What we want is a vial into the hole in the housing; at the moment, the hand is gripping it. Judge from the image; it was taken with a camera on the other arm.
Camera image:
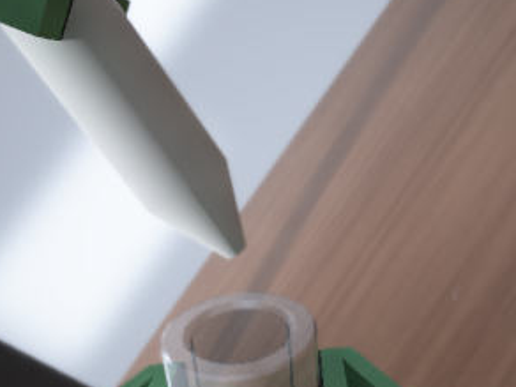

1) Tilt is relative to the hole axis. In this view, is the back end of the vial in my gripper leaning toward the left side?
Yes

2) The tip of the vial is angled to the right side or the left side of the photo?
It is angled to the right side.

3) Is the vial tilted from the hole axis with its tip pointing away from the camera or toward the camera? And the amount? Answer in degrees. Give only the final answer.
11 degrees toward

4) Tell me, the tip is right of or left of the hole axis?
Right

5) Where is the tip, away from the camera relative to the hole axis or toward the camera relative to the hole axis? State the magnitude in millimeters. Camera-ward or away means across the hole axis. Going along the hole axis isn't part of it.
4.2 mm away

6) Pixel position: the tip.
[237, 252]

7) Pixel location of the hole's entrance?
[239, 328]

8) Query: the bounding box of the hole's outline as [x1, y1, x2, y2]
[189, 303, 289, 359]

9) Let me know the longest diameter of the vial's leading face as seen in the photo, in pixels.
23

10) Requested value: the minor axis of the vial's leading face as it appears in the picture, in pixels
5

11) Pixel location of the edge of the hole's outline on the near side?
[243, 358]

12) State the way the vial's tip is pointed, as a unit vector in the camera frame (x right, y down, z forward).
[0.53, 0.79, 0.32]

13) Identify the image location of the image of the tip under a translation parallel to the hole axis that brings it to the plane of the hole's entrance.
[243, 311]
